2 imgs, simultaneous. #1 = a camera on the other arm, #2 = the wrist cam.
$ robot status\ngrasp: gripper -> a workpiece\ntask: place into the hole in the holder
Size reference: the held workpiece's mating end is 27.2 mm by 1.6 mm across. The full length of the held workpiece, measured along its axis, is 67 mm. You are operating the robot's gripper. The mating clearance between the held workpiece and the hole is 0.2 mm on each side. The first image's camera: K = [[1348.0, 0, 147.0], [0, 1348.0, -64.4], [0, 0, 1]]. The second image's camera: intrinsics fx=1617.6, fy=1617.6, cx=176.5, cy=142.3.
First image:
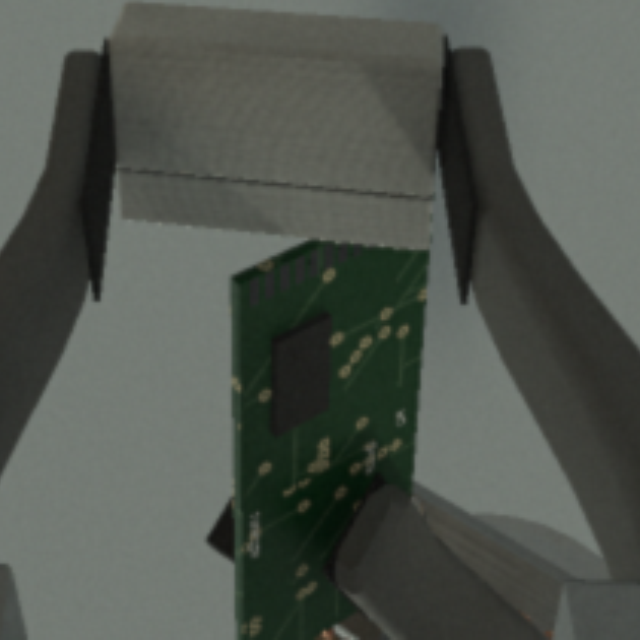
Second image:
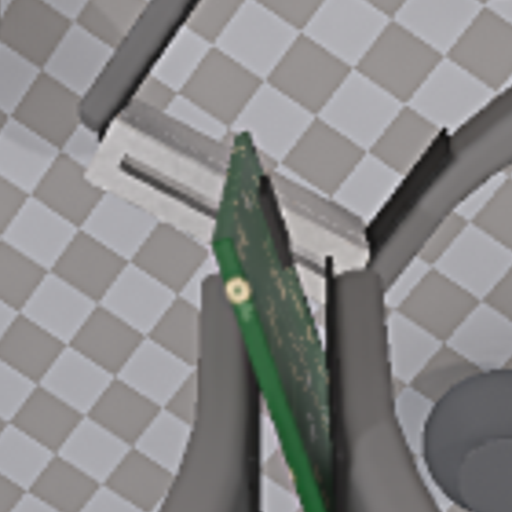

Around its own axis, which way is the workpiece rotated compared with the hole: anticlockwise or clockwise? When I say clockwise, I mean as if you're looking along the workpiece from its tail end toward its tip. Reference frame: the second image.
Clockwise

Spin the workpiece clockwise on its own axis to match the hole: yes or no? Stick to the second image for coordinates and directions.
No

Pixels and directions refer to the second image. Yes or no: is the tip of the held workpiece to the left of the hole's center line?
No

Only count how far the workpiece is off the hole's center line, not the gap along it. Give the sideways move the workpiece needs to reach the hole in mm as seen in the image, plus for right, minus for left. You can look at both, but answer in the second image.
-6.3 mm

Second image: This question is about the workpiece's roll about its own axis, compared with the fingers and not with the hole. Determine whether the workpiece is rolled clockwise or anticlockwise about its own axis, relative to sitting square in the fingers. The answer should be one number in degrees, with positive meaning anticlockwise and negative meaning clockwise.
17

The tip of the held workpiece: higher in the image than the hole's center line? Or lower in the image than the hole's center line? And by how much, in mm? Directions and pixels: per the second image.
Lower, 2.7 mm

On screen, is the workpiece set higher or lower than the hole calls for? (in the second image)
lower

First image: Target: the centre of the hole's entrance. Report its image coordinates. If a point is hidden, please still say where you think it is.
[274, 213]

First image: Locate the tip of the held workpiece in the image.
[336, 231]

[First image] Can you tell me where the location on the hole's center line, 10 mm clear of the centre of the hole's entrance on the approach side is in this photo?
[274, 281]

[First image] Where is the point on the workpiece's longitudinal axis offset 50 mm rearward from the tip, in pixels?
[326, 540]

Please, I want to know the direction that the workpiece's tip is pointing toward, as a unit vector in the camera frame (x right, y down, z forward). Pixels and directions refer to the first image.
[-0.04, -0.89, -0.46]

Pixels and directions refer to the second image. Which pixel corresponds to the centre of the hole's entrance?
[226, 216]

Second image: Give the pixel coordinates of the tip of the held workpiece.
[280, 242]

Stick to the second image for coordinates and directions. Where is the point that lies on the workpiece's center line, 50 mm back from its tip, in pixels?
[280, 353]

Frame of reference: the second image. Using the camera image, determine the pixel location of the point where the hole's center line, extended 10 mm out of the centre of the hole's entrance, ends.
[223, 233]

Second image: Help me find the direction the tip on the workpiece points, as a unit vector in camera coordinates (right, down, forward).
[0.06, -0.13, 0.99]

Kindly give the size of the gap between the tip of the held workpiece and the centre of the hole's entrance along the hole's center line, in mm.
1.3 mm

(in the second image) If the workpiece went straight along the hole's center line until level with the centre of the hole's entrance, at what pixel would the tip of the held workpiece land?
[280, 240]

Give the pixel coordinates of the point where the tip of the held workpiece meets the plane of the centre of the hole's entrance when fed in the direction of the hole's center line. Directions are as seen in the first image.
[336, 222]

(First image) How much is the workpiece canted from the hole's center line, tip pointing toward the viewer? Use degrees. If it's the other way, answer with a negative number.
-1

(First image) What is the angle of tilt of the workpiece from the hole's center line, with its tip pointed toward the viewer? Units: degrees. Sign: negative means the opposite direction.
-1
